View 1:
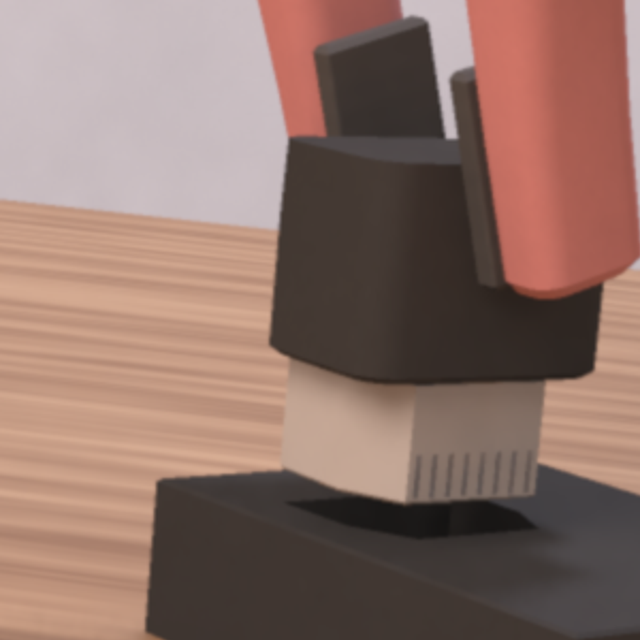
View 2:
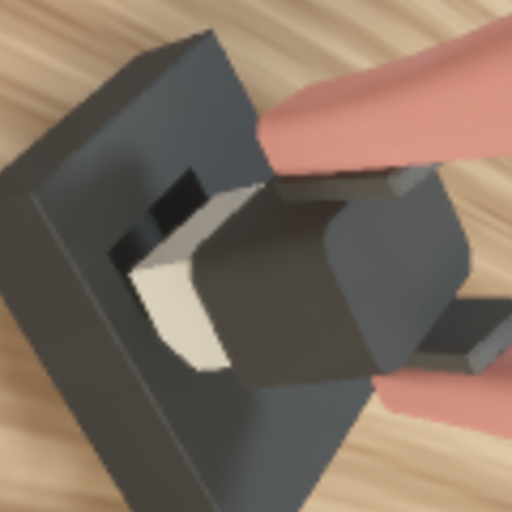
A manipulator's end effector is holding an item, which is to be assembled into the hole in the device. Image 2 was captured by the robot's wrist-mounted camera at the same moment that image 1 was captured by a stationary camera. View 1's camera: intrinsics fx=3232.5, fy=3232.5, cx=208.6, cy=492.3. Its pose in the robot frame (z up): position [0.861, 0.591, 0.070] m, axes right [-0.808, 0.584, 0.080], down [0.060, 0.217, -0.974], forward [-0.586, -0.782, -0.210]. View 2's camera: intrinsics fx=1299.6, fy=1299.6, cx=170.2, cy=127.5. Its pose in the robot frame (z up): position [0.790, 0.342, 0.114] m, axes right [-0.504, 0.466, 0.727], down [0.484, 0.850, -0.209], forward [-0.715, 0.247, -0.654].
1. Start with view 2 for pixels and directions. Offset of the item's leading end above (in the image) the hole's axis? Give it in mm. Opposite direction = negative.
-3.4
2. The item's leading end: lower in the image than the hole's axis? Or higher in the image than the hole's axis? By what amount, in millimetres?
Lower, 3.4 mm
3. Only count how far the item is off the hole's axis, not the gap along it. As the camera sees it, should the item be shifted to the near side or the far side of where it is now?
the far side
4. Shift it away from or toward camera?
Away
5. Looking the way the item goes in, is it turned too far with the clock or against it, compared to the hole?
With it
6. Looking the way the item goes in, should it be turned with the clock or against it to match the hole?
Against it
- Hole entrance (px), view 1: (423, 514)
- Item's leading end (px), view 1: (419, 482)
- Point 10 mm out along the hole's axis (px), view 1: (434, 396)
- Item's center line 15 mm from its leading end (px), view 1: (437, 301)
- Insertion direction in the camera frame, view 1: [-0.08, 0.97, 0.21]
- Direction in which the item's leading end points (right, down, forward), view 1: [-0.08, 0.97, 0.21]
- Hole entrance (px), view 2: (180, 259)
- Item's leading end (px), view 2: (199, 286)
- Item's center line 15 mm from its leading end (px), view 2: (305, 267)
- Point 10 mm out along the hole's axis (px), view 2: (246, 246)
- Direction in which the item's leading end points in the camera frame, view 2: [-0.73, 0.21, 0.65]
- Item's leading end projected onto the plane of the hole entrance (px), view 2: (177, 290)
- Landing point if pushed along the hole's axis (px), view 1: (415, 523)
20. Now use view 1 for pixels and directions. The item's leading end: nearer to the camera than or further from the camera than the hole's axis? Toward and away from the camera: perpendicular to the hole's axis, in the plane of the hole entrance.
Nearer
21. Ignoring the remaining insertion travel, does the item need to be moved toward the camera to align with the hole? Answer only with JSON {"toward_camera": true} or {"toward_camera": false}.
{"toward_camera": false}
